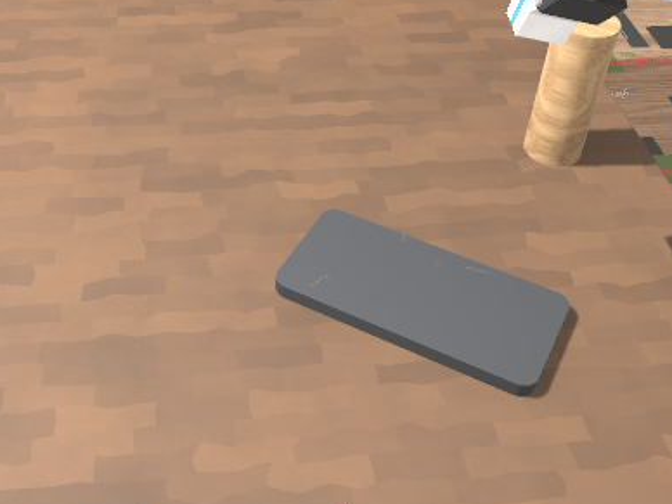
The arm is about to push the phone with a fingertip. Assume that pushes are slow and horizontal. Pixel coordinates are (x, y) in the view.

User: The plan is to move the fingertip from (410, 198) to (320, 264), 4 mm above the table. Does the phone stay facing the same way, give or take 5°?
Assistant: No
